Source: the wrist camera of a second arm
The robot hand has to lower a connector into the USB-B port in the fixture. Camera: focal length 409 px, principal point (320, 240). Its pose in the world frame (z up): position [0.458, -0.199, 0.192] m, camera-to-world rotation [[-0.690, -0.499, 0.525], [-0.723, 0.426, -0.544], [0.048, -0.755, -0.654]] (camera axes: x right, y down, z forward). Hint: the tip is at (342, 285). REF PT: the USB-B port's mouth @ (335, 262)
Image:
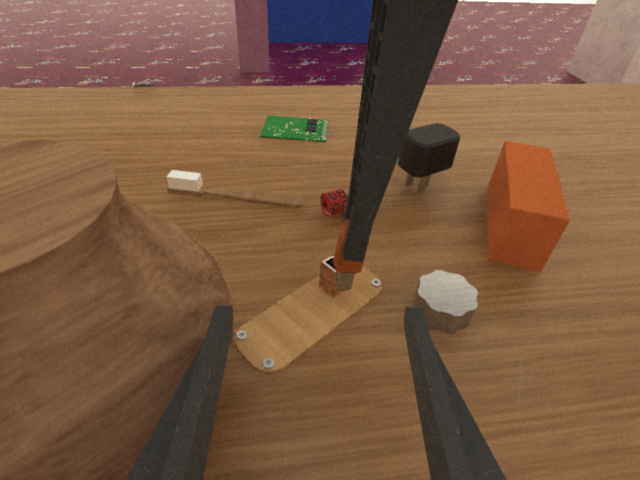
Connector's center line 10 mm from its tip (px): (346, 269)
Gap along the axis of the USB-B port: 0.2 cm
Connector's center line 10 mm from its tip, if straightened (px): (344, 271)
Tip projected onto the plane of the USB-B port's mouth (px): (342, 288)
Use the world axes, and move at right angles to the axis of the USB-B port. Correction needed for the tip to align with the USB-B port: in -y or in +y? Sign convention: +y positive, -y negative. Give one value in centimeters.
-1.0
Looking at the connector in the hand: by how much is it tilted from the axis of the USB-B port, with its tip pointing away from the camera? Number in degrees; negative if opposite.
-8
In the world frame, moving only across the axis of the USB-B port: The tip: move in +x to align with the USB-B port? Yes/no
Yes
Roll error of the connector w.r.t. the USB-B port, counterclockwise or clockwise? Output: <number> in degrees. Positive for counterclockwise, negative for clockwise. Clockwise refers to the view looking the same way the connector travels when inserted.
-38
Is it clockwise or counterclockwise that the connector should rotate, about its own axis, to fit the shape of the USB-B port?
Counterclockwise
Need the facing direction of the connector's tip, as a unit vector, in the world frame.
[-0.02, 0.16, -0.99]
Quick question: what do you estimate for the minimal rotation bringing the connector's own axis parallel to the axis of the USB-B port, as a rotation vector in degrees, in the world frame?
[-9, -1, 0]
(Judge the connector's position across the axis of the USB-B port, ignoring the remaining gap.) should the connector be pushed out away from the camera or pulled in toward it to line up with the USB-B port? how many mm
pushed out away from the camera, 17 mm
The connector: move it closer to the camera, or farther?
Farther
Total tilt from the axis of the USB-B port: 10°
